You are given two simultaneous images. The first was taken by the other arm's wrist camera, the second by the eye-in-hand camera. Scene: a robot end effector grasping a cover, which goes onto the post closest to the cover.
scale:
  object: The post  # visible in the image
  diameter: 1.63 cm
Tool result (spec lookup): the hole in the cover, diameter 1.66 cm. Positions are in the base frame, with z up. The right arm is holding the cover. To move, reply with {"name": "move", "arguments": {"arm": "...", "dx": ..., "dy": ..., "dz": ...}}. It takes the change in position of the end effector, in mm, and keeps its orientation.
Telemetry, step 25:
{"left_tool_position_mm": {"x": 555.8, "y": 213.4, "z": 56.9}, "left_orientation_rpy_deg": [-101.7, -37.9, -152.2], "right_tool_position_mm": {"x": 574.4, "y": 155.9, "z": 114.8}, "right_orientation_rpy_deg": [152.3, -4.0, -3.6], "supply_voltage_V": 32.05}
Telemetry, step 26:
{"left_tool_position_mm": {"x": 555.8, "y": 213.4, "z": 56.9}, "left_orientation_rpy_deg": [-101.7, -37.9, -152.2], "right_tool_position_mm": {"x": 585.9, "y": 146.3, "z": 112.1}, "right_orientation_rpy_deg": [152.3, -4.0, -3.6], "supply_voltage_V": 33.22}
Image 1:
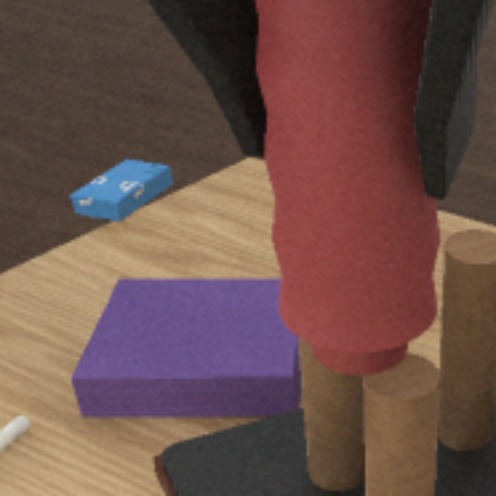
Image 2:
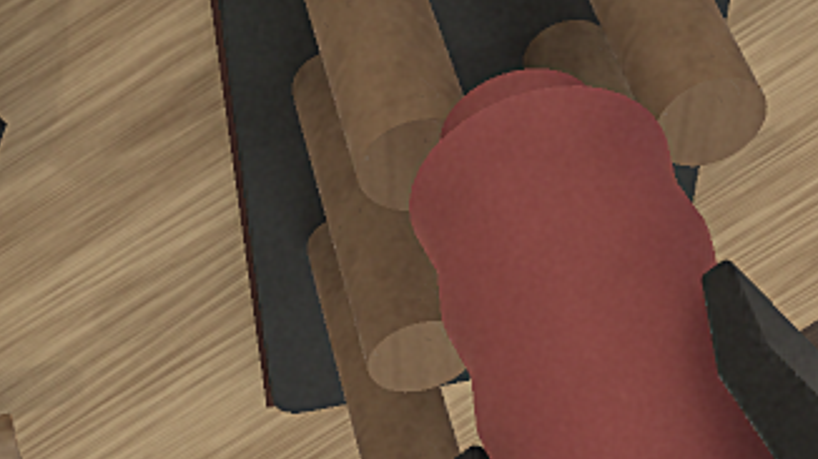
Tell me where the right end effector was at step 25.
{"x": 574.4, "y": 155.9, "z": 114.8}
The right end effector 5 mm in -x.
{"name": "move", "arguments": {"arm": "right", "dx": -5.0, "dy": 0.0, "dz": 0.0}}
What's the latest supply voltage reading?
33.22 V
